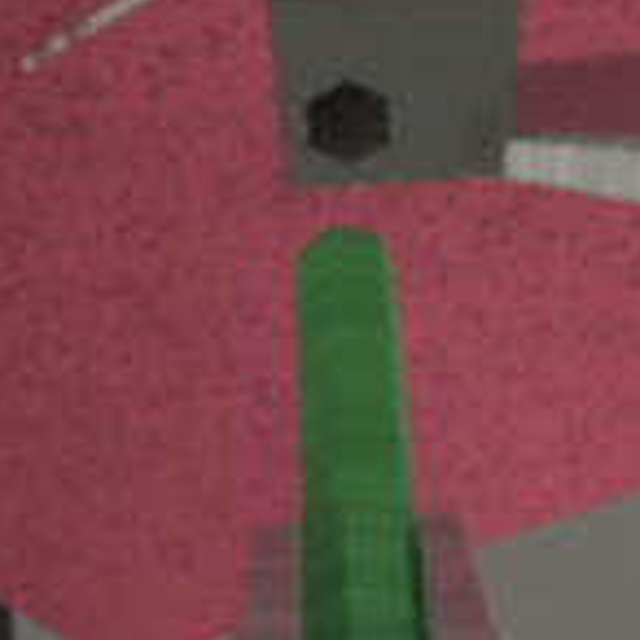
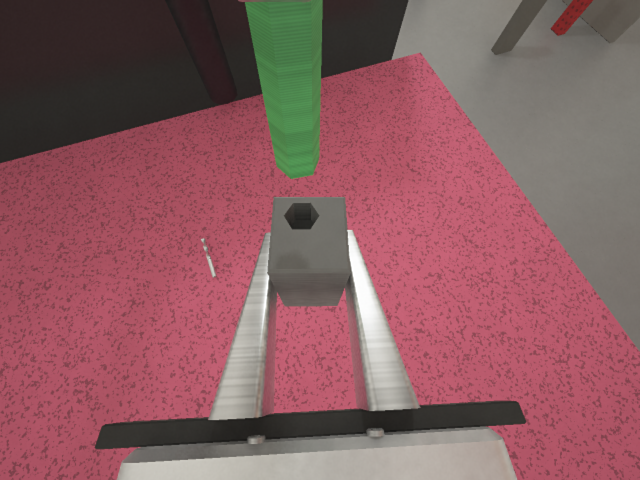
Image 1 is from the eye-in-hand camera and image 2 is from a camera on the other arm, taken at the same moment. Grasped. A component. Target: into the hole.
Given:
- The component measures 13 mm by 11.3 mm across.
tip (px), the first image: x=343, y=261
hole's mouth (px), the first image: x=348, y=123
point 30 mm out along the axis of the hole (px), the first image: x=359, y=278
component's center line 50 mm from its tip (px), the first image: x=364, y=605
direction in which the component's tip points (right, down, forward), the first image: [-0.05, -0.85, 0.52]
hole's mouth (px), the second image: x=301, y=215
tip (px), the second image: x=298, y=163
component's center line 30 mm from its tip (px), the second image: x=289, y=54
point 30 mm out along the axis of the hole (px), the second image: x=296, y=160
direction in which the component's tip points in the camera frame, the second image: [-0.01, 0.46, 0.89]
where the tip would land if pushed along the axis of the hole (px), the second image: x=302, y=211
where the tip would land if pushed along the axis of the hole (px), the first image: x=334, y=123
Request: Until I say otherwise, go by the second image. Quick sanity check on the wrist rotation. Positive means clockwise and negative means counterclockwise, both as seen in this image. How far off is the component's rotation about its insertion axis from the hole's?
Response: -13°
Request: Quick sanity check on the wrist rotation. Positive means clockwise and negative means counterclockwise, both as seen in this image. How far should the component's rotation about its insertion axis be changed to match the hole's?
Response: 13°
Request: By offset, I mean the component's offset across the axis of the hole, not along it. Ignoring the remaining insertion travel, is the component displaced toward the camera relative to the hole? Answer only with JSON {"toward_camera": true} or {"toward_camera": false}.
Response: {"toward_camera": false}
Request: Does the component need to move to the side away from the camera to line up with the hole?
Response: No
